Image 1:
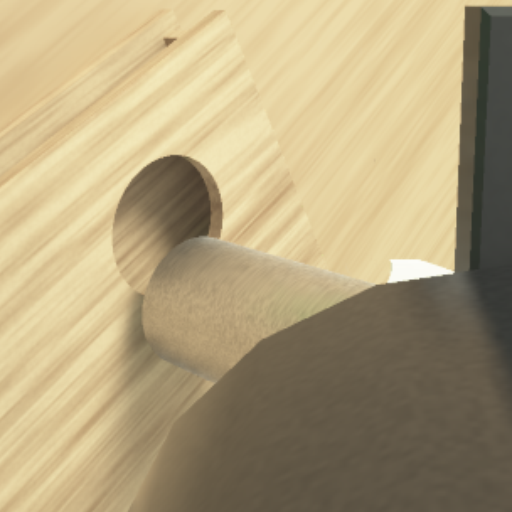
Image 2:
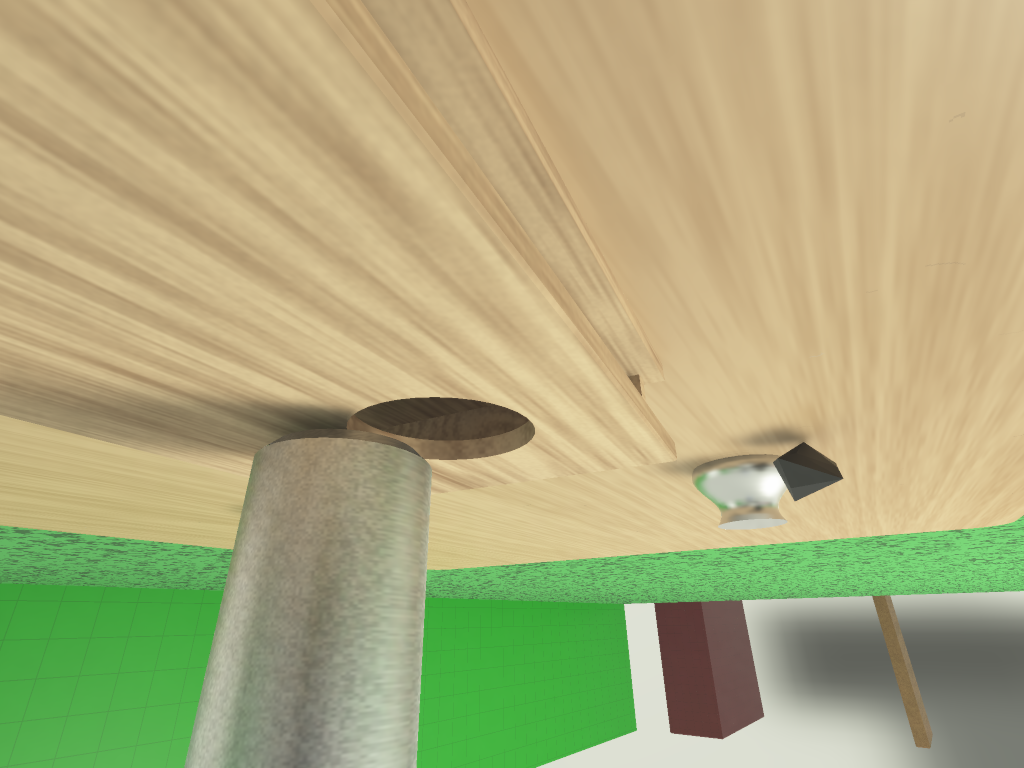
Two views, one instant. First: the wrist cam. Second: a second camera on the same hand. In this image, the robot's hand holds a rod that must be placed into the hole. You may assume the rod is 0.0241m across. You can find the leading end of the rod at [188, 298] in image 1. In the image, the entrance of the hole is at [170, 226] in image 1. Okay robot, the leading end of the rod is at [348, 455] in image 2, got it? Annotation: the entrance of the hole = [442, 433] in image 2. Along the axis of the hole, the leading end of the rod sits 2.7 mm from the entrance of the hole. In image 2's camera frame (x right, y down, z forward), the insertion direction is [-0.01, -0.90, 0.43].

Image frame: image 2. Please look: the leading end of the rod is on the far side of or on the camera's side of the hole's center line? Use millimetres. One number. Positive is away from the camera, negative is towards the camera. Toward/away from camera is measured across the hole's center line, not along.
+4.1
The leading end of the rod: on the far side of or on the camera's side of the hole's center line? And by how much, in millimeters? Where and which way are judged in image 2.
Far side, 4.1 mm
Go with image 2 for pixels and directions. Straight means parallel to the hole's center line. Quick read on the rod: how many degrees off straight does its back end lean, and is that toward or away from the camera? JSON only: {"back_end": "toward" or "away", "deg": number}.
{"back_end": "toward", "deg": 3}
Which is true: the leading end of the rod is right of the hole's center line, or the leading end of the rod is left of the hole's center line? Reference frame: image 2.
Left
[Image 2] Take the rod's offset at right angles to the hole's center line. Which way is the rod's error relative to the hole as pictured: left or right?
Left
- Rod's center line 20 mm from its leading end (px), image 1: [263, 325]
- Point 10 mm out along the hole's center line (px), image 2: [439, 503]
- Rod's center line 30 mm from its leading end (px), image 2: [315, 702]
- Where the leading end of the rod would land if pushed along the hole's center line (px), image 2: [350, 437]
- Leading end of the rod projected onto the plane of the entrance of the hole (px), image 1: [178, 294]
